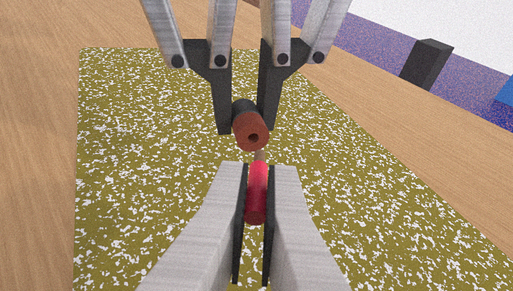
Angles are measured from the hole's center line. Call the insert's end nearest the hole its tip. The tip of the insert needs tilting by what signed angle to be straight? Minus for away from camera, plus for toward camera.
+6°

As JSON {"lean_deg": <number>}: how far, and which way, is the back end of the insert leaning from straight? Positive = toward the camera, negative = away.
{"lean_deg": 6}

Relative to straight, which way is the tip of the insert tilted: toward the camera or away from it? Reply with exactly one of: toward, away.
away

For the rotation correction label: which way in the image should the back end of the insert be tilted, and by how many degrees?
Right, 16°
